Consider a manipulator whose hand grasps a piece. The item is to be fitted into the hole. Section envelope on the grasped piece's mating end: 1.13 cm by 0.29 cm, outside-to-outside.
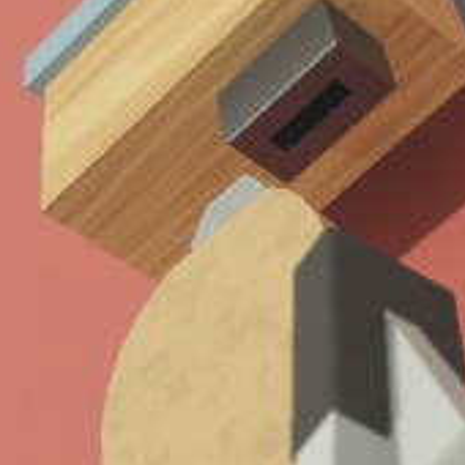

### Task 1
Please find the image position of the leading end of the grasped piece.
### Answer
(230, 193)

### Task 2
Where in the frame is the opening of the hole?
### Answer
(311, 116)

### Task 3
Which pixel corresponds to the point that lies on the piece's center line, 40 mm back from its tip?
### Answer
(281, 452)

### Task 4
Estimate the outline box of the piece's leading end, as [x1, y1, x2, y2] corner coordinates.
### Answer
[206, 173, 253, 212]

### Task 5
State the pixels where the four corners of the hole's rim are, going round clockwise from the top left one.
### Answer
(268, 139), (335, 78), (354, 92), (287, 153)

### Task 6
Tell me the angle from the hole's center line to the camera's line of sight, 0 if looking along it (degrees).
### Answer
36.7°

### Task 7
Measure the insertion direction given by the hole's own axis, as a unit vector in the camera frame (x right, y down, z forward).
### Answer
[-0.14, -0.53, 0.84]

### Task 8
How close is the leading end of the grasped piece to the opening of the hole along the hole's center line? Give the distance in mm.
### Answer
9 mm

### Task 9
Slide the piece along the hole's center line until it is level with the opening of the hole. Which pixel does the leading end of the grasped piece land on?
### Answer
(223, 148)

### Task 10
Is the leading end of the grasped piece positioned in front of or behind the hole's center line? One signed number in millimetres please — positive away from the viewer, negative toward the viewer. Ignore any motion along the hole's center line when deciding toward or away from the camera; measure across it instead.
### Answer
2

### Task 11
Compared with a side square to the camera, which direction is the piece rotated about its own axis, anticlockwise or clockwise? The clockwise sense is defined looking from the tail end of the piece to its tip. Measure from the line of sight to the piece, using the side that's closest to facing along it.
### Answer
anticlockwise

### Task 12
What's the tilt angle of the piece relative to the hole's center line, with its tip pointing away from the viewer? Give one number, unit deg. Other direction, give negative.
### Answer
2.3

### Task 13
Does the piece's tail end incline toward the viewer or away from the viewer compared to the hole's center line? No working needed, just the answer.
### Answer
toward

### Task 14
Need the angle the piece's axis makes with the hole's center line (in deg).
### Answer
2.8°
